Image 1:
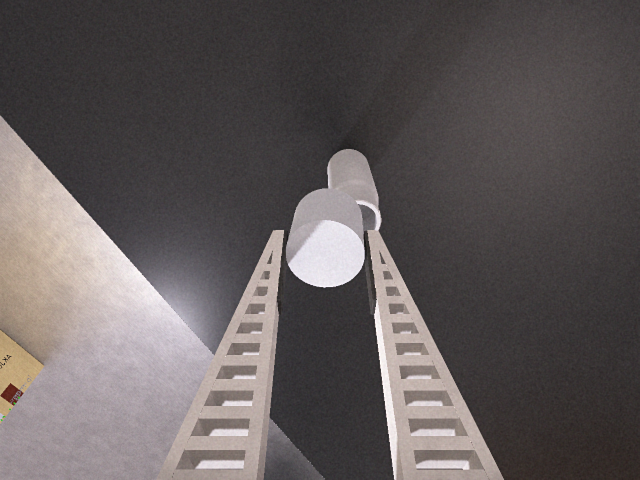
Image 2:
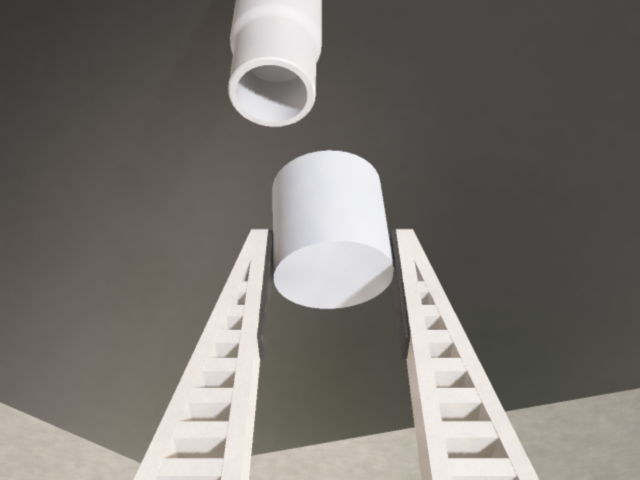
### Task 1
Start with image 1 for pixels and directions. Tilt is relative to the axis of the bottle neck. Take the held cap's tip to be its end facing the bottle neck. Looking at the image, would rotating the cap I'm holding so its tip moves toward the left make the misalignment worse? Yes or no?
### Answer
No
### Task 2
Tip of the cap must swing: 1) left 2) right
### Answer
1
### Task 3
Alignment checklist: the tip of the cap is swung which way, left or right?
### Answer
right
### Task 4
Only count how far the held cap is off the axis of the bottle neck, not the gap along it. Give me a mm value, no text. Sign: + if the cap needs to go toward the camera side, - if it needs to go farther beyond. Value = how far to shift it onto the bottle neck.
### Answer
-15.4
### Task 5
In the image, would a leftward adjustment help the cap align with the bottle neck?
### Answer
No
